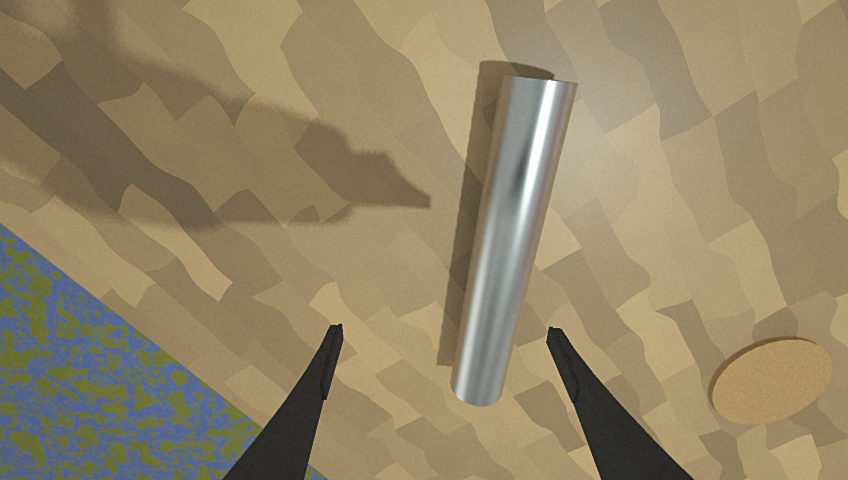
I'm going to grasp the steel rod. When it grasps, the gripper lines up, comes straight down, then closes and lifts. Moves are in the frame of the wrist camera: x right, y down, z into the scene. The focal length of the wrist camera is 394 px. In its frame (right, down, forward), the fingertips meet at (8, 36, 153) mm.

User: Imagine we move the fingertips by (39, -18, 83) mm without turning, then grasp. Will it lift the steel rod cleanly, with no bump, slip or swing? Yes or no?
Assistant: No

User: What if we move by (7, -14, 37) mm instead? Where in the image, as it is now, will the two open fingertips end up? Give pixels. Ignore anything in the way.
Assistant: (374, 284) and (538, 286)

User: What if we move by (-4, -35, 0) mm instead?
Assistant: (332, 239) and (536, 243)
